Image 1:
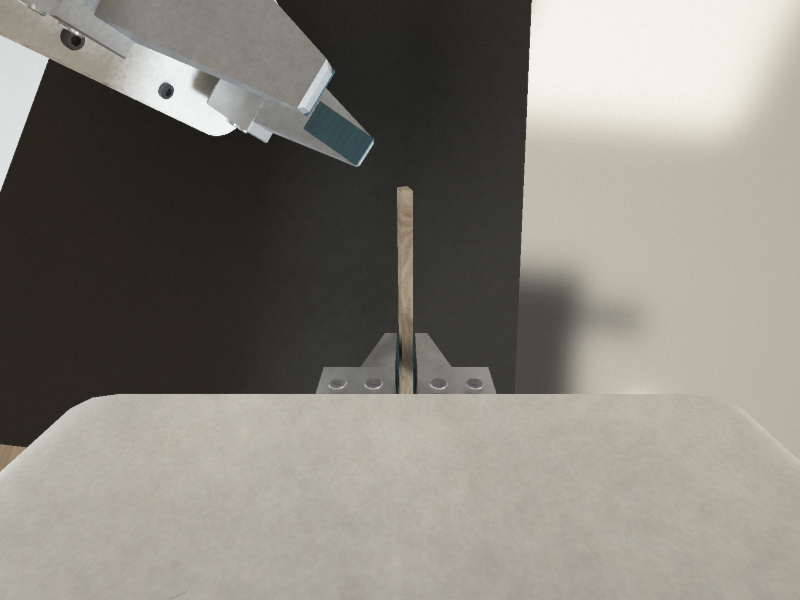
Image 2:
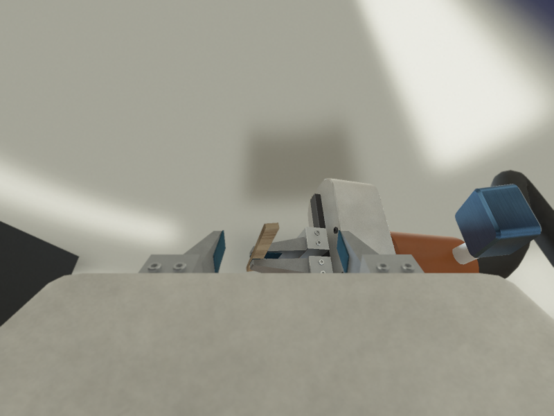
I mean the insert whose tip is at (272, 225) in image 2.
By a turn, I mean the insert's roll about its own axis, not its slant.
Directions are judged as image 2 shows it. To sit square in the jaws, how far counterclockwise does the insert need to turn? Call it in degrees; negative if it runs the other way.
-8
